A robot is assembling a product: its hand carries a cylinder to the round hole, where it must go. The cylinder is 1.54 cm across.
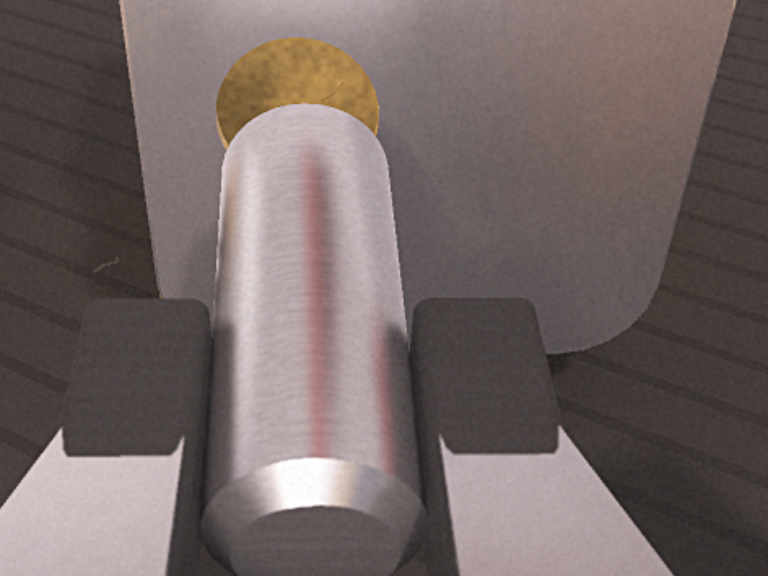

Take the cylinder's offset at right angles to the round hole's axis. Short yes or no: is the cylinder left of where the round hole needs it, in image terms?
No
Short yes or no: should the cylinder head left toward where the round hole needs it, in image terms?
Yes
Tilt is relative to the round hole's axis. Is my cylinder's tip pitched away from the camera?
No.
